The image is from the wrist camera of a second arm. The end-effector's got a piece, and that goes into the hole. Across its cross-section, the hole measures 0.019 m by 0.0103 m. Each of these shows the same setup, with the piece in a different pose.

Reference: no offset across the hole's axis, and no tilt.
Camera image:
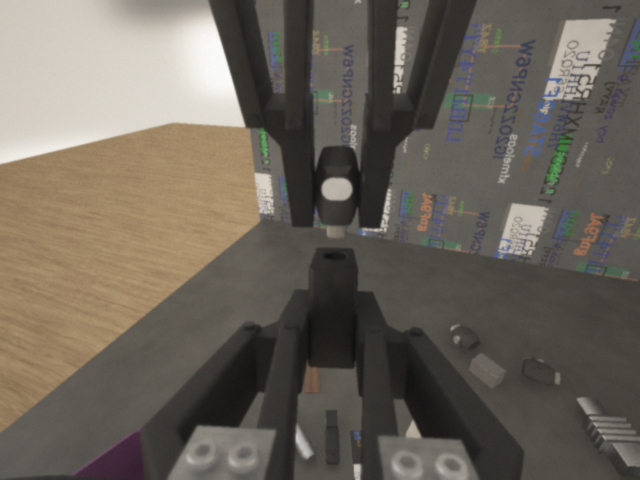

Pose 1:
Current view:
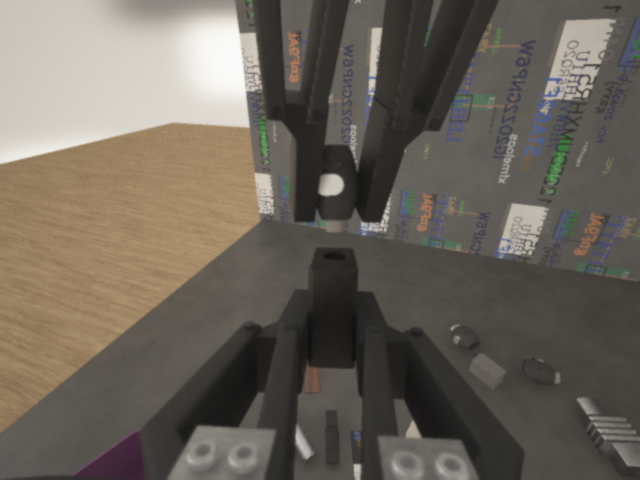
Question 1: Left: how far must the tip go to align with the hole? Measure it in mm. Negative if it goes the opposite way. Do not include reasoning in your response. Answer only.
0.1

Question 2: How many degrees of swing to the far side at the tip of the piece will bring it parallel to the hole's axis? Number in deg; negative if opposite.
2

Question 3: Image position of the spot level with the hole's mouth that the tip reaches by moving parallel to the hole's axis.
[335, 252]

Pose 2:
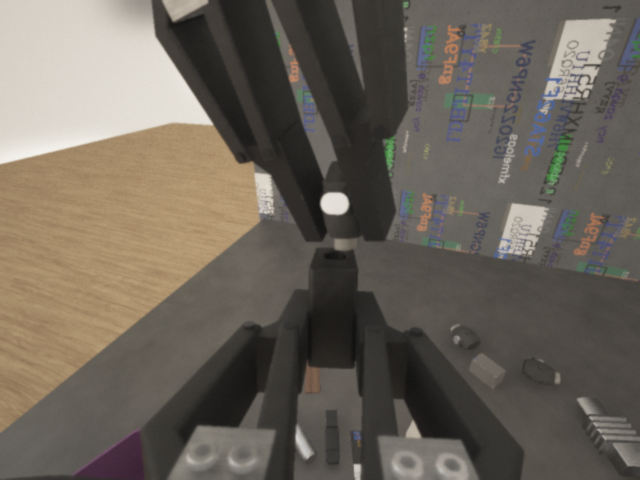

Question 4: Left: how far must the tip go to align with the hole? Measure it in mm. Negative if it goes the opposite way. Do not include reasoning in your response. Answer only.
4.9

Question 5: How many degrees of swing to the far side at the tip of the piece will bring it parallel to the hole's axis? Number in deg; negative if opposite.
0

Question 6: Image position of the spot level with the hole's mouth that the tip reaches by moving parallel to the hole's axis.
[345, 254]

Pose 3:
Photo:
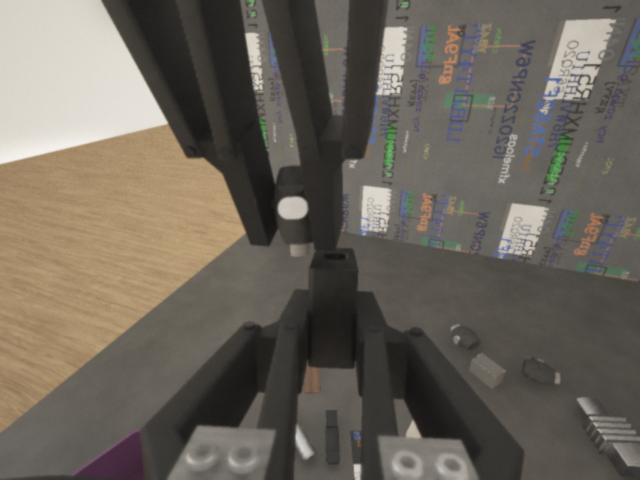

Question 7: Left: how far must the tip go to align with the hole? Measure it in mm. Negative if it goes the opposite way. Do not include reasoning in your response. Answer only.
-16.9

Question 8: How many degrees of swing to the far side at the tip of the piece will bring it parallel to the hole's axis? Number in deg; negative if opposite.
4

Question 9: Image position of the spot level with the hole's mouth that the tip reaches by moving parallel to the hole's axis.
[300, 255]

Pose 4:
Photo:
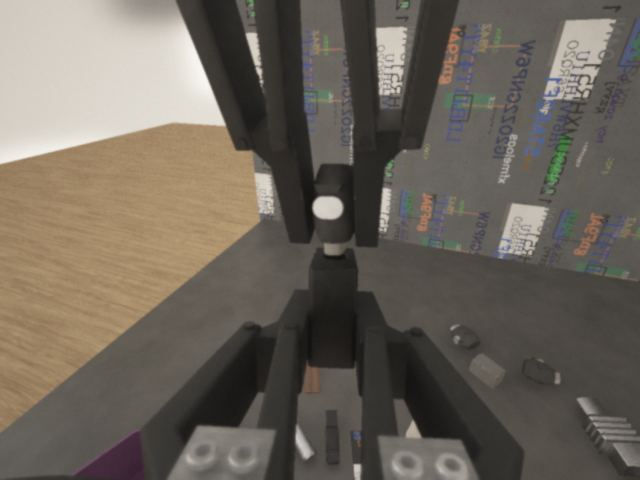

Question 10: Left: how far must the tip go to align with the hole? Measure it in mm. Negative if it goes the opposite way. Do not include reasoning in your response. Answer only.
-0.2

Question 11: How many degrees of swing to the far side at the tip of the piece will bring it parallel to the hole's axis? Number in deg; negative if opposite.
-1

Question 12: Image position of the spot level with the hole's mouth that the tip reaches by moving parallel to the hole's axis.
[335, 256]

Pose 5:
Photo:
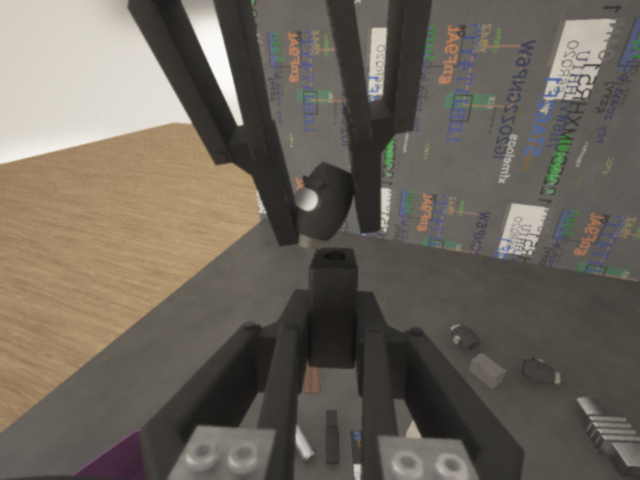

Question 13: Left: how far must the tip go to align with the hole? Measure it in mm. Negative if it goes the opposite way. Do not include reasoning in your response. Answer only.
-13.3

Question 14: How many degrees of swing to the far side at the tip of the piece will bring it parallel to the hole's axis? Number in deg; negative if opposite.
0

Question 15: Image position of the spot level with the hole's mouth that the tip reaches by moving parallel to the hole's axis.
[308, 252]

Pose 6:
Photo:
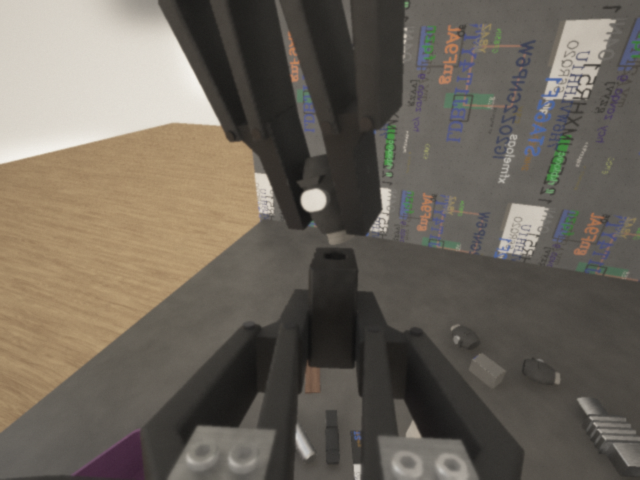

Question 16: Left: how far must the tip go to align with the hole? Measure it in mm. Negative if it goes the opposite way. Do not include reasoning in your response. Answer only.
3.2

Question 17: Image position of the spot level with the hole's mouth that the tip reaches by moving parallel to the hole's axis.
[342, 255]

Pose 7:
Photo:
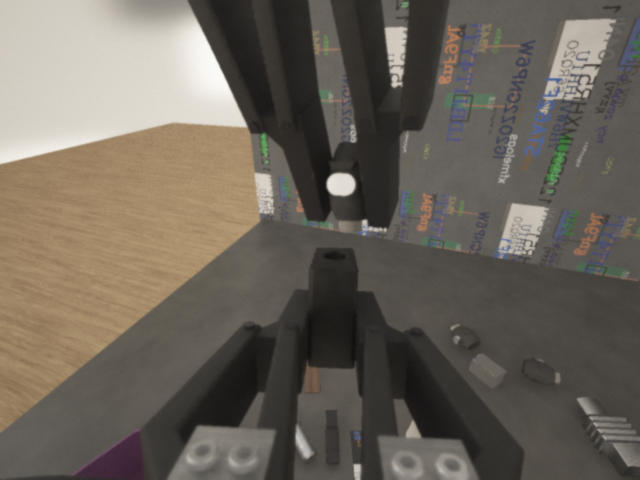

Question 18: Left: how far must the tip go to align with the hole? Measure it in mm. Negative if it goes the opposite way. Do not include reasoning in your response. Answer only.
7.2

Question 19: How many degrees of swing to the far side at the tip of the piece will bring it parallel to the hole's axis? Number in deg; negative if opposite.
-1

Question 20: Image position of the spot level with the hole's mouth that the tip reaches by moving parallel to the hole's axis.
[350, 254]
